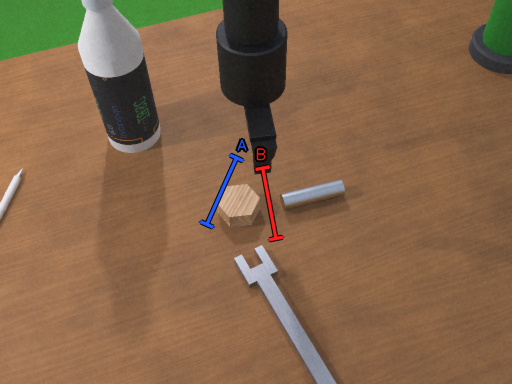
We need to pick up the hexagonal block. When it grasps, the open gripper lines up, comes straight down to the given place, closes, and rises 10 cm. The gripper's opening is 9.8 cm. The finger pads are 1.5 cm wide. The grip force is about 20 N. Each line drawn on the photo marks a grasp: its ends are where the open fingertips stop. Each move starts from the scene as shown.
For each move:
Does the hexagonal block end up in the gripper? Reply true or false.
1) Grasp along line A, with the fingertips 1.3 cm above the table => false
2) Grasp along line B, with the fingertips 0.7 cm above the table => false
